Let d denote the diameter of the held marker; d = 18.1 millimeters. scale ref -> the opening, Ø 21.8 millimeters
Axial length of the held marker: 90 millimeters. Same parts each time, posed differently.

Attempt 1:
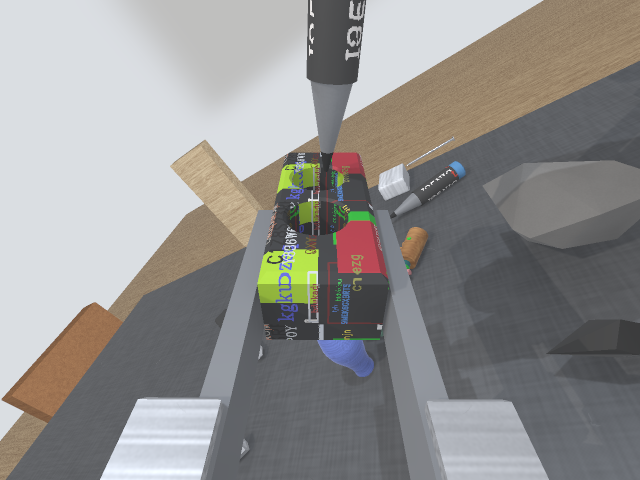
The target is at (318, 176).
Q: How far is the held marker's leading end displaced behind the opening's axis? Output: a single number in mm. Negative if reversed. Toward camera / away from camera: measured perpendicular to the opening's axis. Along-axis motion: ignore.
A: 3.7

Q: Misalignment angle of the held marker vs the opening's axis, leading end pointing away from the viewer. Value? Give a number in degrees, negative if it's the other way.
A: 1

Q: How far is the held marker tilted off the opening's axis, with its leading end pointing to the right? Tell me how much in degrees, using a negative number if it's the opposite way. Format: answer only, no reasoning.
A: -3
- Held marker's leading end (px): (325, 170)
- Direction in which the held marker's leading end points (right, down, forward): [-0.05, 0.78, 0.62]

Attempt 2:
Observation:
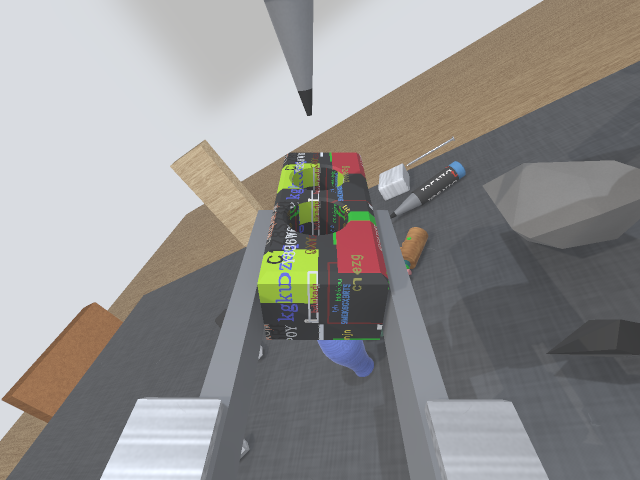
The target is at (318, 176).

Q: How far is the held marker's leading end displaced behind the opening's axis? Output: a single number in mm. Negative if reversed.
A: -1.5

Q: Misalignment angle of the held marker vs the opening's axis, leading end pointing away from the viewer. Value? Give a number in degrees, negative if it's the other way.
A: -3

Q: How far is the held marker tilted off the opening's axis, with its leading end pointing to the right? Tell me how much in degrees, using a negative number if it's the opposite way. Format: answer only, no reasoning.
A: 9
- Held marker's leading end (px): (309, 115)
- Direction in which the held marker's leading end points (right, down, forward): [0.17, 0.81, 0.56]

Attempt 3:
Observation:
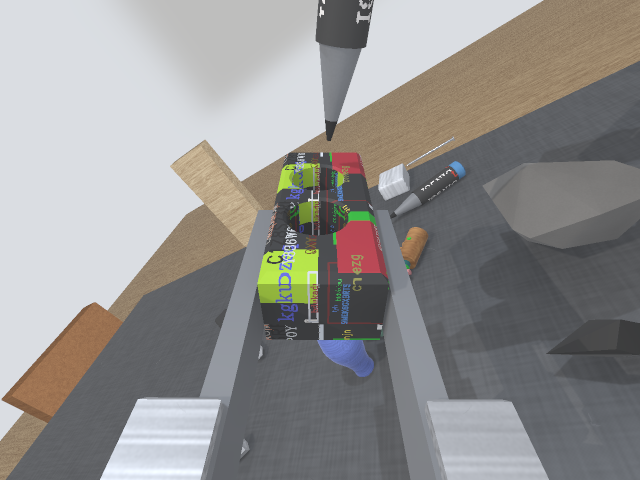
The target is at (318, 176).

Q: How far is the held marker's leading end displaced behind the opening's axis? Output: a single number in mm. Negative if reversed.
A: 12.0

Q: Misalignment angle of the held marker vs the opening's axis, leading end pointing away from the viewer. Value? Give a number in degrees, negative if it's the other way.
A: 2

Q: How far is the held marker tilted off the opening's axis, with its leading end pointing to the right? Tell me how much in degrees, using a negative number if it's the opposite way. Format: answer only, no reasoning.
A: -6
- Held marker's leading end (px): (328, 140)
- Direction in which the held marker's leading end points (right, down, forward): [-0.10, 0.76, 0.64]

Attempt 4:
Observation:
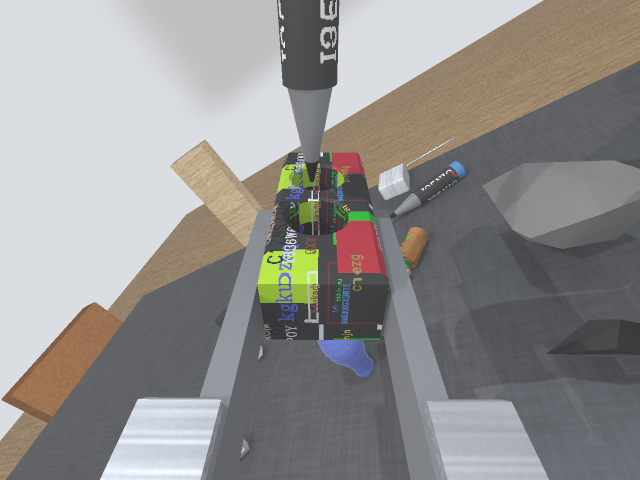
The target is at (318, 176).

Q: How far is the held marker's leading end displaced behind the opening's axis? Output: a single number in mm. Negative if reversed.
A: -5.8

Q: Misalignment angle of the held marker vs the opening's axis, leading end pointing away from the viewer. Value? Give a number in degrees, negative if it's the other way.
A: 0

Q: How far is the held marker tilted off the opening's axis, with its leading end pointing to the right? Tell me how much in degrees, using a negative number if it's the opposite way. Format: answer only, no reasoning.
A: 0
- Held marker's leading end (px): (311, 180)
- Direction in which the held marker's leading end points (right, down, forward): [0.01, 0.79, 0.62]

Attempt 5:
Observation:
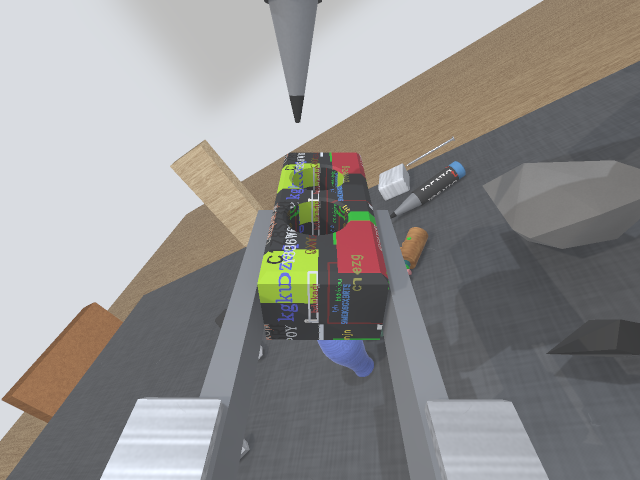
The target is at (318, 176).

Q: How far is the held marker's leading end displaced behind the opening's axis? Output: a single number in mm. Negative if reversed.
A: -3.8

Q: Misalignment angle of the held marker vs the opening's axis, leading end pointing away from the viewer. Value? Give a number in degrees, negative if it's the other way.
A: -11

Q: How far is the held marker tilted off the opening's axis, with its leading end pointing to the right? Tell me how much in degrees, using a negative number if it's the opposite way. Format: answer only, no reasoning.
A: 0
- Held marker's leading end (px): (297, 122)
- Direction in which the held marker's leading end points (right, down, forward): [0.01, 0.90, 0.45]
